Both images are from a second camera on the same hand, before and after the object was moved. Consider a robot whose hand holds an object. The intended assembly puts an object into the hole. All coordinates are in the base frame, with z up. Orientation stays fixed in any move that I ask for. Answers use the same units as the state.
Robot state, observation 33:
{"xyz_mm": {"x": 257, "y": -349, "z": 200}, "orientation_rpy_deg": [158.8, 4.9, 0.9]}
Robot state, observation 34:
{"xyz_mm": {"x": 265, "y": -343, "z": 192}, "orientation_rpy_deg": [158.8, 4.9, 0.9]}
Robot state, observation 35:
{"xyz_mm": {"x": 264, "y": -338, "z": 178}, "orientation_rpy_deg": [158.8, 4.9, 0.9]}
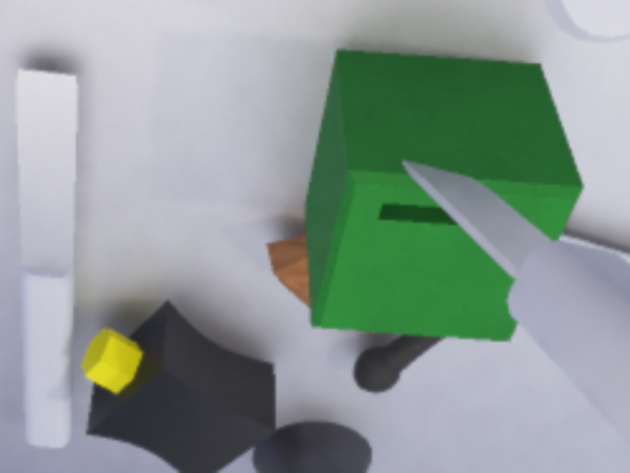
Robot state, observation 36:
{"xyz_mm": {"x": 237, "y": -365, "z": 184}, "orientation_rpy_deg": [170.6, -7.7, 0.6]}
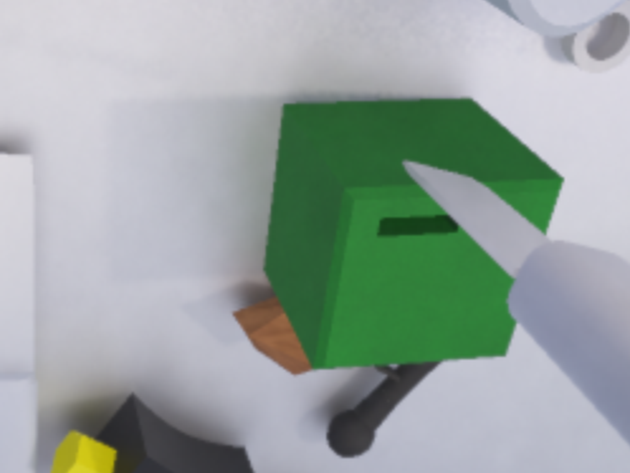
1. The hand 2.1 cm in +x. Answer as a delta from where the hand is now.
{"x": 21, "y": 0, "z": 0}

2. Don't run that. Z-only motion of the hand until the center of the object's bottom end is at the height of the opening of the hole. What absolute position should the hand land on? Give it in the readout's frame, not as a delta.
{"x": 237, "y": -365, "z": 179}
